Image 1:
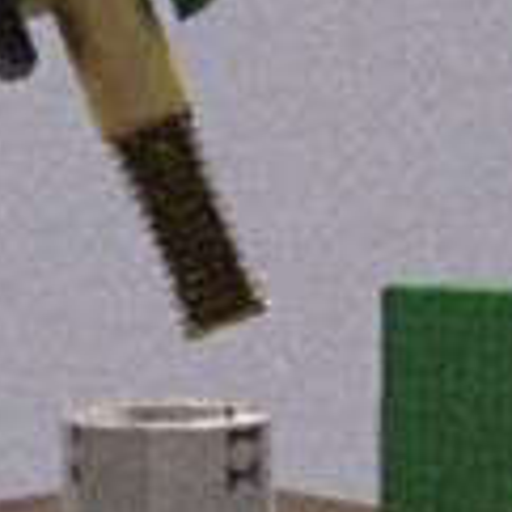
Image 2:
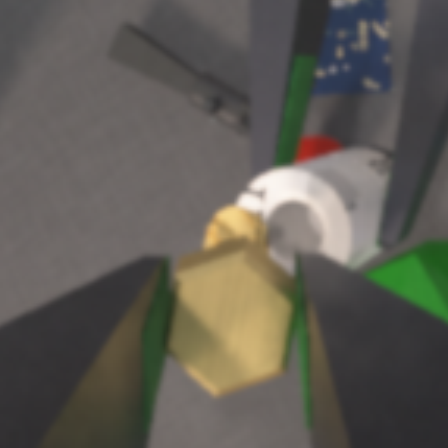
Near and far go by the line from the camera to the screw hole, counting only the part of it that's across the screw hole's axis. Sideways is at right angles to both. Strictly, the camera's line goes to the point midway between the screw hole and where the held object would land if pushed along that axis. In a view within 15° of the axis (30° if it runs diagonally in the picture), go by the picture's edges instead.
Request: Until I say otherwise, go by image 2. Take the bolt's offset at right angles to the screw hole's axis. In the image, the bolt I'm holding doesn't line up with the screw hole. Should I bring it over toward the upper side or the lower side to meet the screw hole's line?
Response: lower
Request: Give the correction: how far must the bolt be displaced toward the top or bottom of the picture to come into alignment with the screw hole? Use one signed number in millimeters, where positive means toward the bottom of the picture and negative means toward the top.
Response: +4 mm
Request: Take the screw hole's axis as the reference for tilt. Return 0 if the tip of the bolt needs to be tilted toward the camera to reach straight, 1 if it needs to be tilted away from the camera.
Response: 0
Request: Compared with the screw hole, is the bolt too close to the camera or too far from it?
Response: Too far
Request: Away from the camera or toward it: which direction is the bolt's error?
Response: Away from the camera.
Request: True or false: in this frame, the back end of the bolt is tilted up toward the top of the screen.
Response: False
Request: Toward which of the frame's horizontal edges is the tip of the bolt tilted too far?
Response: Toward the top edge
